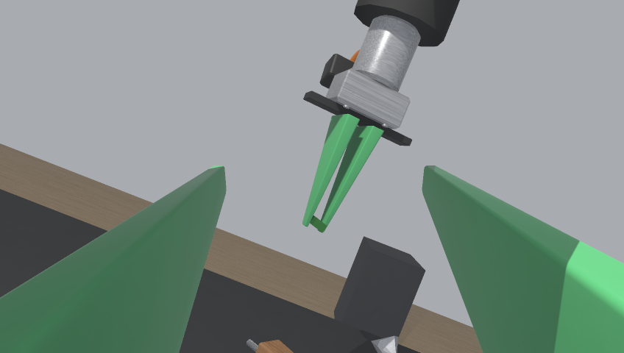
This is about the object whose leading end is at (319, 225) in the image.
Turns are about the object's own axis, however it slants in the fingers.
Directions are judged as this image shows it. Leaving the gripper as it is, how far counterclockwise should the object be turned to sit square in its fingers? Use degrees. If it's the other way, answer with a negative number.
17
